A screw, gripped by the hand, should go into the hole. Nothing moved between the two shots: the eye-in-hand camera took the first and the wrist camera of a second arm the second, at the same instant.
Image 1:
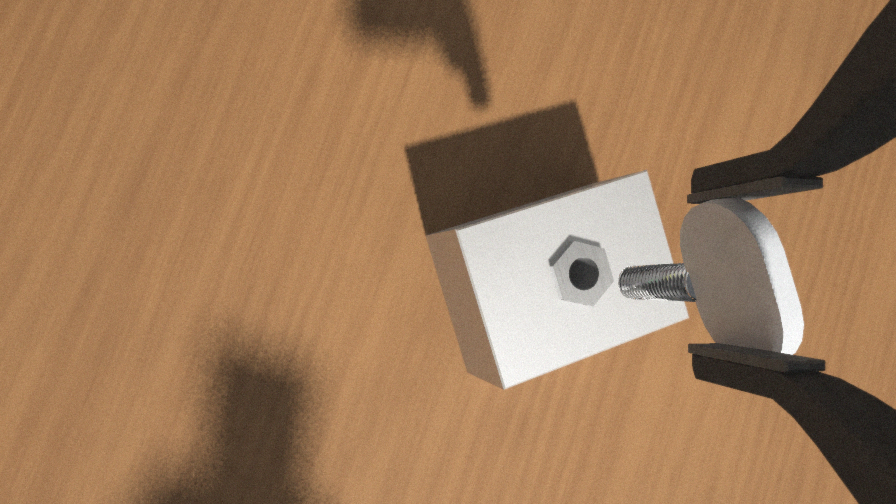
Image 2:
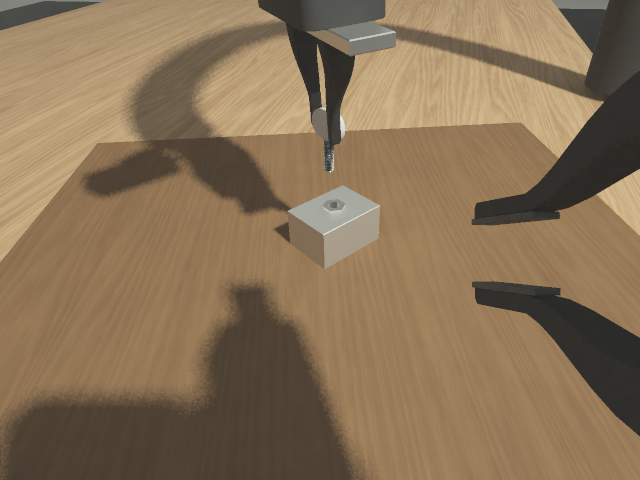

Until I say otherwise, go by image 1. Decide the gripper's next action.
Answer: Shift the screw 2 mm toward the top of the picture and 4 mm further from the camera. Then guide it straight in.
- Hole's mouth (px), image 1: [583, 273]
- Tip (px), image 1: [631, 282]
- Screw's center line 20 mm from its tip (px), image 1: [703, 282]
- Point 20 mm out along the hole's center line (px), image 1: [633, 274]
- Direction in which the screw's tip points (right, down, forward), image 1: [-0.28, 0.04, 0.96]
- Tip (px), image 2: [329, 170]
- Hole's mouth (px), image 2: [334, 204]
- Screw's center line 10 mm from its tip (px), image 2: [328, 154]
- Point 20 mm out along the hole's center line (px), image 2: [333, 176]
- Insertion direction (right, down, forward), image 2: [0.03, 0.80, 0.60]
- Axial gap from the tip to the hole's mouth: 26 mm
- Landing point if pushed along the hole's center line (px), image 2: [329, 207]
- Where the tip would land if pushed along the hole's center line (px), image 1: [568, 280]
